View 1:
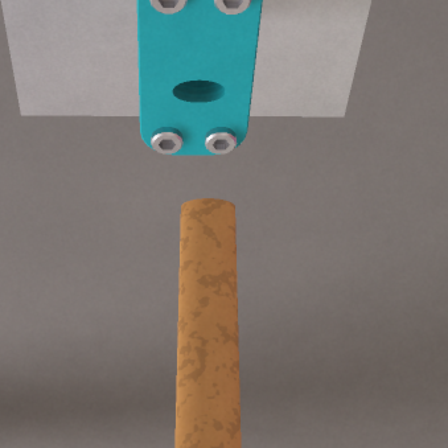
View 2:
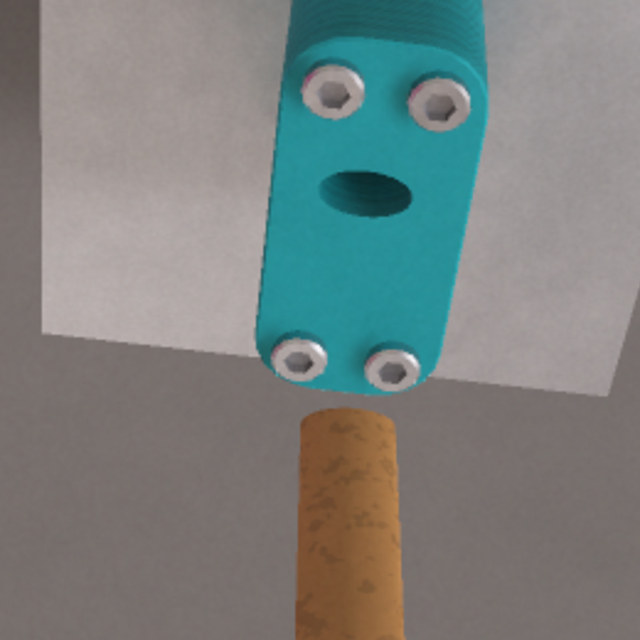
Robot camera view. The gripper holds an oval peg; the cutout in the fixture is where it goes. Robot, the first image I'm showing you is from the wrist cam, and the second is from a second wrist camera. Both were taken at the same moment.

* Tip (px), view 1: (208, 207)
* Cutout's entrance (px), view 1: (199, 91)
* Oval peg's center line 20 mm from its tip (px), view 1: (208, 313)
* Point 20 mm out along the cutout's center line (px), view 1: (203, 172)
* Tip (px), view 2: (348, 426)
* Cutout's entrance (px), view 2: (365, 194)
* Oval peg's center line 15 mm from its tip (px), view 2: (349, 545)
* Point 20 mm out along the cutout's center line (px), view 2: (359, 311)
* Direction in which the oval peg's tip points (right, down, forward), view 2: [-0.01, -0.63, 0.77]
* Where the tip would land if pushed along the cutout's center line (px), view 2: (358, 229)
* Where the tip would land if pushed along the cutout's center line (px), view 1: (201, 73)
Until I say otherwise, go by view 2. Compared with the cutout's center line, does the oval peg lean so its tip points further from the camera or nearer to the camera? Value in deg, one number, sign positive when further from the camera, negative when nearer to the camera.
0
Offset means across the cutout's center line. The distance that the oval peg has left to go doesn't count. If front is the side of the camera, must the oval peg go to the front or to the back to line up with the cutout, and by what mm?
To the front, 4.6 mm.
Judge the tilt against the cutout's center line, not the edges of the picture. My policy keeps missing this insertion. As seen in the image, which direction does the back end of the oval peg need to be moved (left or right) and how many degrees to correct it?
Left, 2 degrees
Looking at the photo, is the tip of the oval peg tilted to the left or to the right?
To the left.
